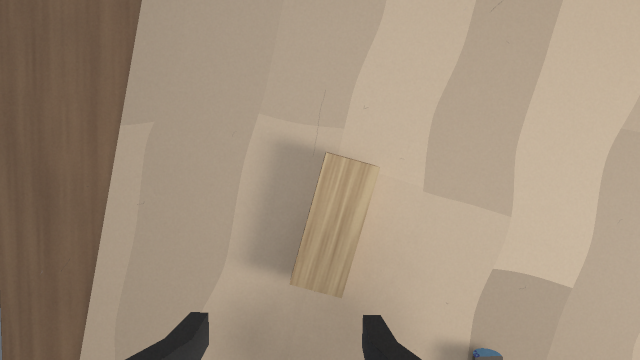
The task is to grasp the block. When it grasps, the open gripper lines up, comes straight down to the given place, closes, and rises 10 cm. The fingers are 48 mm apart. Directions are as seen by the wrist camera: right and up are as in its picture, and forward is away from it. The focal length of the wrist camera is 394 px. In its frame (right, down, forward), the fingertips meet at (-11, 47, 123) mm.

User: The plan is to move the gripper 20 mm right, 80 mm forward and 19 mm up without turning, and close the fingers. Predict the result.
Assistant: The fingers miss it, and close on air.

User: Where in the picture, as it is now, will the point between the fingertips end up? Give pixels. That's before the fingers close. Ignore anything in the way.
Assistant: (338, 233)

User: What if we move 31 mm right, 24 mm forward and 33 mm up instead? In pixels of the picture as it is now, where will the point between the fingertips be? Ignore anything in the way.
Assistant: (374, 218)

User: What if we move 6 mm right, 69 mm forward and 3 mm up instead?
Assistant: (311, 270)

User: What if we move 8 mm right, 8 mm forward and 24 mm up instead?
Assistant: (311, 247)

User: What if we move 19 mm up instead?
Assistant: (285, 267)

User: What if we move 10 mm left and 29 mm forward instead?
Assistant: (265, 301)

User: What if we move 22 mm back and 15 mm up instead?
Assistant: (278, 302)
